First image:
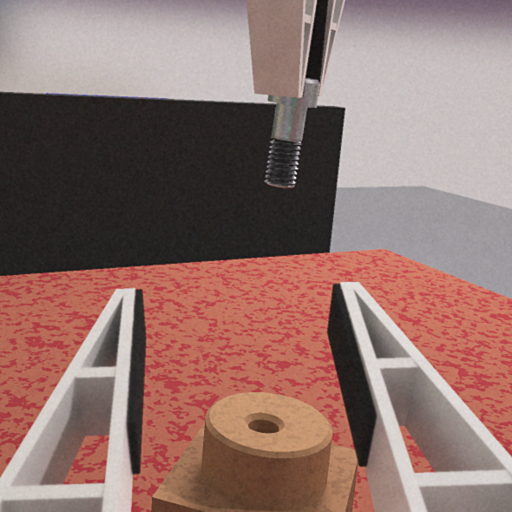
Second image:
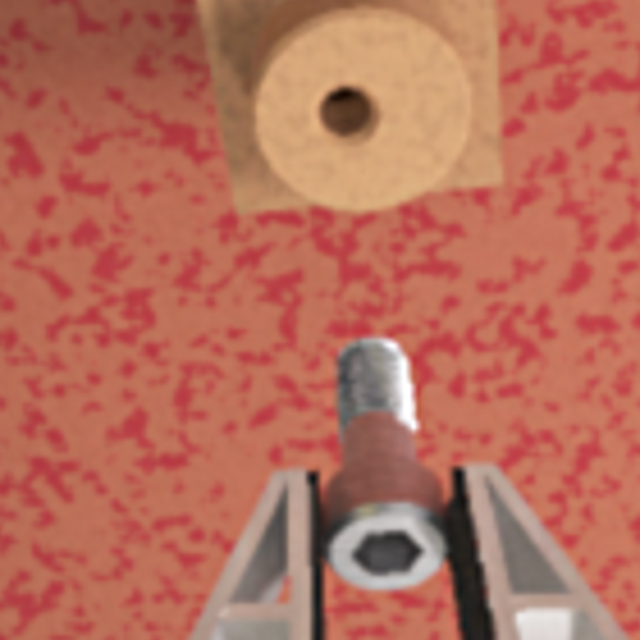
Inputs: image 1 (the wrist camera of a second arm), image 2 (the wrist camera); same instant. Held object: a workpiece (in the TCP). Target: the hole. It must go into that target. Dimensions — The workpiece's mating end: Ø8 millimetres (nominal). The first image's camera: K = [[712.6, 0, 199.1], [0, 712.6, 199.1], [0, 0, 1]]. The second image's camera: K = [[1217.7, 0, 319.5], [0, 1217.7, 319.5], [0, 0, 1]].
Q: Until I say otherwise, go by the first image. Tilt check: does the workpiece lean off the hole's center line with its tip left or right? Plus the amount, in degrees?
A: 3.4° left
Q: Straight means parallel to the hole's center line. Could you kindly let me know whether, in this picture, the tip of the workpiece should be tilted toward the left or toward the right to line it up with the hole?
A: The tip should be tilted toward the right.
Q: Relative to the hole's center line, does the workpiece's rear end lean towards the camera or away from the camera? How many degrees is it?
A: 0.9° towards
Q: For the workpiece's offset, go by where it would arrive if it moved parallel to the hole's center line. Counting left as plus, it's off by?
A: 1.8 mm
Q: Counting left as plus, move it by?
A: -1.8 mm
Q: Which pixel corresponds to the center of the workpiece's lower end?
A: (279, 184)
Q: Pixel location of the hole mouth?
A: (264, 422)
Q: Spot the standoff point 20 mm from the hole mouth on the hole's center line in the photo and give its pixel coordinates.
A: (270, 354)
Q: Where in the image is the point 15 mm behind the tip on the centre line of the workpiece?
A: (288, 127)
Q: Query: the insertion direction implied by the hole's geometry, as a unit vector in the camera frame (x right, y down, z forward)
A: [-0.07, 0.98, 0.19]
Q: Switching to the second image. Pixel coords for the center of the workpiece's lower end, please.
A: (369, 362)
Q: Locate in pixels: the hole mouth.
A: (345, 115)
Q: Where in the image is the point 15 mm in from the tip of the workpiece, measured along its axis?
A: (378, 458)
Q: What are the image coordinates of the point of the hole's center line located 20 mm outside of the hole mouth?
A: (351, 177)
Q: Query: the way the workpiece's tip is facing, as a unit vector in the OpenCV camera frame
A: [-0.03, -0.63, 0.78]
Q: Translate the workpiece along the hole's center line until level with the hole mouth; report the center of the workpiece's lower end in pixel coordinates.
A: (343, 105)
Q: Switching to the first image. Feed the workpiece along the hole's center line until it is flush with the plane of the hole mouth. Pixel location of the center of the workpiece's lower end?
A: (257, 421)
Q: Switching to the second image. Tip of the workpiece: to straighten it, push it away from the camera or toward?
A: Away
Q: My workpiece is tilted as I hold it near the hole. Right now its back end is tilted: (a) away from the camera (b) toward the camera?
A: a
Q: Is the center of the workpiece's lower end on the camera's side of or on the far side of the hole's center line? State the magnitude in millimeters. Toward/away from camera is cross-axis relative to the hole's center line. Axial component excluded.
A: 1.9 mm to the camera's side
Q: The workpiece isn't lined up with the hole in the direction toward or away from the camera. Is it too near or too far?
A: Too near
